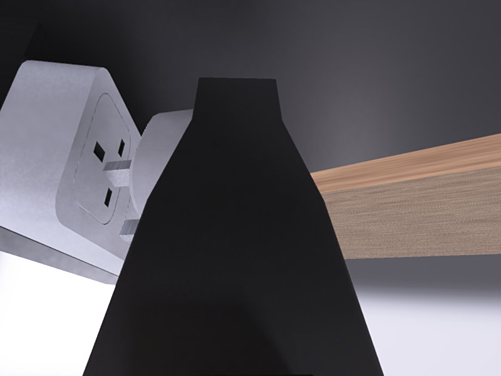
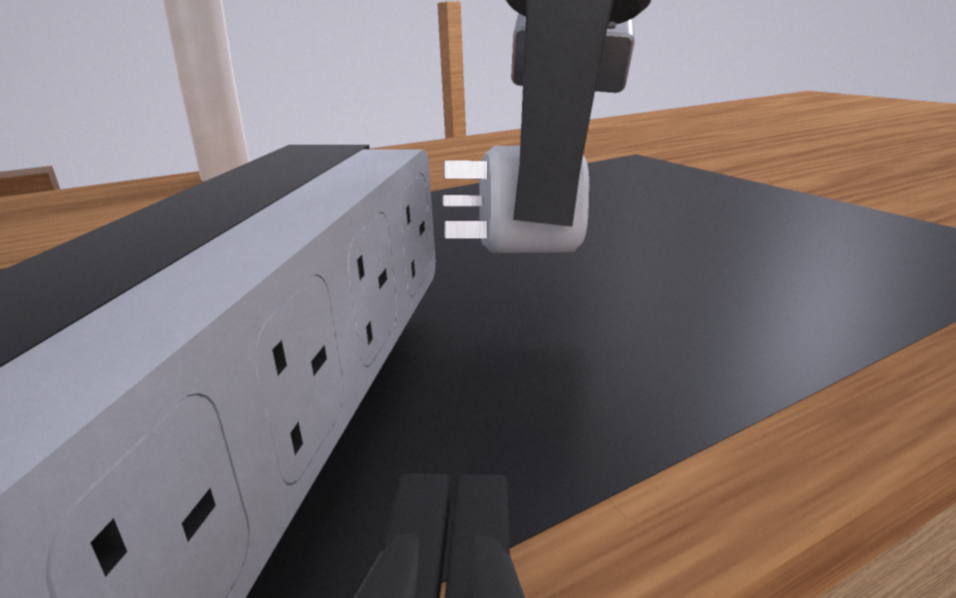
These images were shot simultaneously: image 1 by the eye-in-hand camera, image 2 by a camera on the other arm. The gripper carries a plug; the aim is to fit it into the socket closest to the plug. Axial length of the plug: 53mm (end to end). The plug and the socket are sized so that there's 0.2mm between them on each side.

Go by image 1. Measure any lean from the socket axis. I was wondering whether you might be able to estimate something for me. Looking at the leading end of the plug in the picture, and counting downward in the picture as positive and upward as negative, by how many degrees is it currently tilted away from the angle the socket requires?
+9°

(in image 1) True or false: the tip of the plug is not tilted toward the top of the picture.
True

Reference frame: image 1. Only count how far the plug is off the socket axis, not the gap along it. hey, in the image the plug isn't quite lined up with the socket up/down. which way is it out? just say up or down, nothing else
down

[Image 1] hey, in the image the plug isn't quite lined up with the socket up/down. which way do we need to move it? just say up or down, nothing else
up

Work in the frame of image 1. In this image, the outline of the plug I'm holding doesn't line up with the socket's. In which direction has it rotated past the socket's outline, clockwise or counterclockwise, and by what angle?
Clockwise, 17°.

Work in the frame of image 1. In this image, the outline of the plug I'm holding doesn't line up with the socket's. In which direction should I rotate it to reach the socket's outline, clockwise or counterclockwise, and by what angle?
Counterclockwise, 17°.

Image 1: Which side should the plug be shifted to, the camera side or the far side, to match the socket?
The far side, 10 mm.

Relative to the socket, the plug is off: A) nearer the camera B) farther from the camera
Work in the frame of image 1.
A

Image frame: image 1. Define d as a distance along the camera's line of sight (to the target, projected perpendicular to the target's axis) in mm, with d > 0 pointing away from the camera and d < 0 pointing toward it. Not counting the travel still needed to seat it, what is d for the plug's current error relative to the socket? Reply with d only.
-10

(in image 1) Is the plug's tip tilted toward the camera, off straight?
No.

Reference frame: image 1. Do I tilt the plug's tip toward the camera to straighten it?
Yes.
